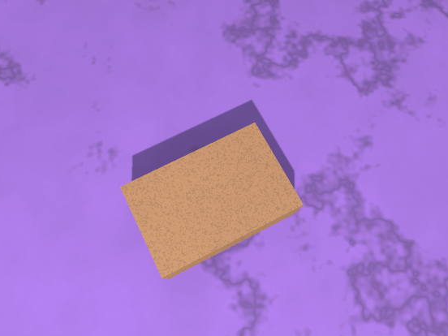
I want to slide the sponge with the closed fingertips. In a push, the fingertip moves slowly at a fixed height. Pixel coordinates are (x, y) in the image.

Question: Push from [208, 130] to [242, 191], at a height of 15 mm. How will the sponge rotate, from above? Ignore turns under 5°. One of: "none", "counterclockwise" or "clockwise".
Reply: clockwise
